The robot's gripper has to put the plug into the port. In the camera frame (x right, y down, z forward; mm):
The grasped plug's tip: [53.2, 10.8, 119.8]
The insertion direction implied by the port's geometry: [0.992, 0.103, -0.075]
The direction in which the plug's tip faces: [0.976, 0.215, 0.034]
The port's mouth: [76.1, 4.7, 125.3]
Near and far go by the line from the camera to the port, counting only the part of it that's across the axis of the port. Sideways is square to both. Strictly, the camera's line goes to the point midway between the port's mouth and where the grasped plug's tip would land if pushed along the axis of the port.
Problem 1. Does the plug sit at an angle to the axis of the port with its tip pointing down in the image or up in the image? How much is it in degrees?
down, 6.5°

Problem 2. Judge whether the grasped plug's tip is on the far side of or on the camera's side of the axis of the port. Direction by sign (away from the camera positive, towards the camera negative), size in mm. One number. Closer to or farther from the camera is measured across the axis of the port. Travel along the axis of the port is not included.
-7

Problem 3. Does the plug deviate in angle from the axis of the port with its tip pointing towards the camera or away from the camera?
away

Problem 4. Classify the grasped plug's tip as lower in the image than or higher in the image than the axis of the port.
lower
